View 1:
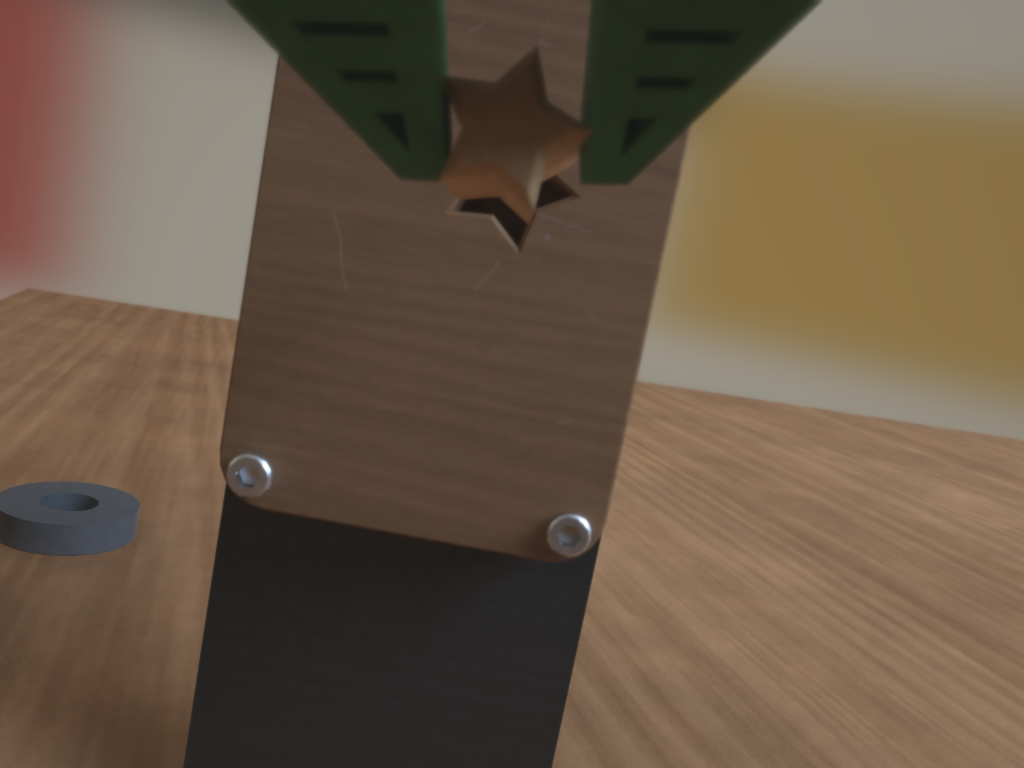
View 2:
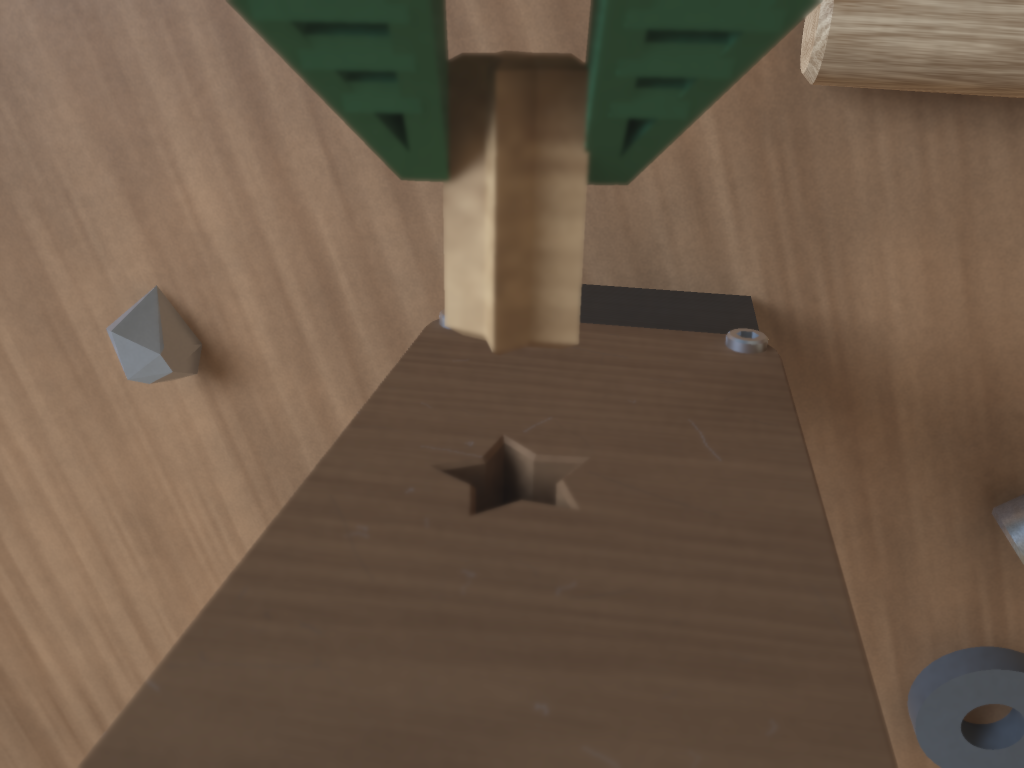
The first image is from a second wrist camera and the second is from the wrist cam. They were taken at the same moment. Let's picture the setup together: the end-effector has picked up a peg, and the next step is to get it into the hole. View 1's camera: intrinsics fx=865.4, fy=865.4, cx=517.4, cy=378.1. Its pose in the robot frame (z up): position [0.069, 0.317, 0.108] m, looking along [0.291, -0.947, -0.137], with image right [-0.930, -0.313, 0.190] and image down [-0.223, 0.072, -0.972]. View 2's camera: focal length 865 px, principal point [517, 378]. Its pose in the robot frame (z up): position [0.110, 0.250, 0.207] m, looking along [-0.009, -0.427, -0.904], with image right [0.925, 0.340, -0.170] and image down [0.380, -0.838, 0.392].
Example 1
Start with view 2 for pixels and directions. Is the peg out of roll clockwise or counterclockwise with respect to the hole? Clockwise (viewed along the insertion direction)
Counterclockwise

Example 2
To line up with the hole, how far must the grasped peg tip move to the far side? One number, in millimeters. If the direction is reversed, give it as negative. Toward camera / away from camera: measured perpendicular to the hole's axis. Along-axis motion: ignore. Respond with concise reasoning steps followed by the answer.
Tip at [517, 335], hole at [514, 474]
Gap along the axis ≈ 18.2 mm
Pushed straight in, it lands at [513, 478]
Its miss has a component of 4.1 px to the near side
Scale that way ≈ 4.22 px/mm
Offset = 4.1 / 4.22 = 1.0 mm
So: 1.0

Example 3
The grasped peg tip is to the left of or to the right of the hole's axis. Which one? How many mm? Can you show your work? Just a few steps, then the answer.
Tip at [517, 335], hole at [514, 474]
Gap along the axis ≈ 18.2 mm
Pushed straight in, it lands at [513, 478]
Its miss has a component of 0.6 px left
Scale that way ≈ 8.36 px/mm
Offset = 0.6 / 8.36 = 0.1 mm
So: Left, 0.1 mm
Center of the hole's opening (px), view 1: [509, 183]
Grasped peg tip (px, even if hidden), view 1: [510, 163]
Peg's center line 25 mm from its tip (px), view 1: [509, 134]
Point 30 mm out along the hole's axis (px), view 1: [508, 160]
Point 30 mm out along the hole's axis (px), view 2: [520, 228]
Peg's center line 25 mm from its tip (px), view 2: [522, 100]
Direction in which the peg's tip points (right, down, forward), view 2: [-0.02, 0.91, 0.41]
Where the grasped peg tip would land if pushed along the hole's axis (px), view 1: [510, 176]

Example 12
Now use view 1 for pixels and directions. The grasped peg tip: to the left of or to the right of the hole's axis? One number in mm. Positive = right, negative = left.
0.1
